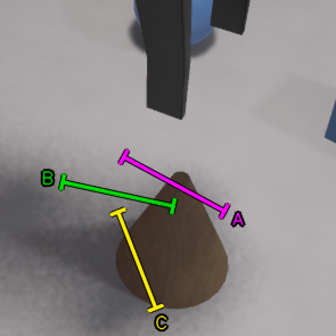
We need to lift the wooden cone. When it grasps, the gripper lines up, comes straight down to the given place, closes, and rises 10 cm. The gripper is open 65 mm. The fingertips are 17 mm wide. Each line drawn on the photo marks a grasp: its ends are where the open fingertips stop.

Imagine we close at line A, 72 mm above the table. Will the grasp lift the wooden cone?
Yes.
